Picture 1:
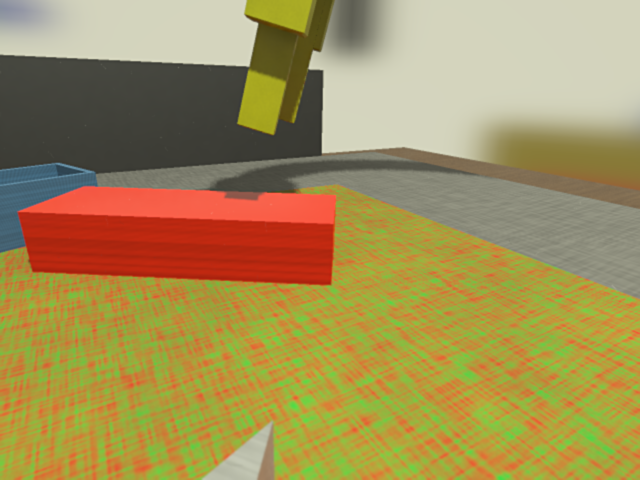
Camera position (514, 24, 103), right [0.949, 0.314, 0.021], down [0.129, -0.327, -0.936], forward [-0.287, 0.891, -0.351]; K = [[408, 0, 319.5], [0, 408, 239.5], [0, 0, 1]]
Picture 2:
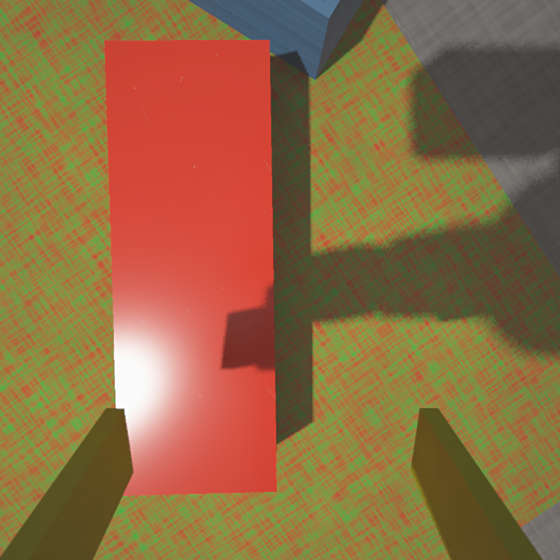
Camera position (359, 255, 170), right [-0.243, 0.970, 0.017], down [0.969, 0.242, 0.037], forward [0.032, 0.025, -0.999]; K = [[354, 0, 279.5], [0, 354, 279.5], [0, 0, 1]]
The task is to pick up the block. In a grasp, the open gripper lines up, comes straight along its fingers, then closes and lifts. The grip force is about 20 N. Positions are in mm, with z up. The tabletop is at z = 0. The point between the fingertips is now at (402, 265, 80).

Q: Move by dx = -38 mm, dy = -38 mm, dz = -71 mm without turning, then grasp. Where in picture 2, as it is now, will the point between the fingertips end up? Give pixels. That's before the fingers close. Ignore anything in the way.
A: (213, 262)

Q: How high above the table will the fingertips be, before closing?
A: 10 mm

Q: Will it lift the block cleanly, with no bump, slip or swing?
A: Yes
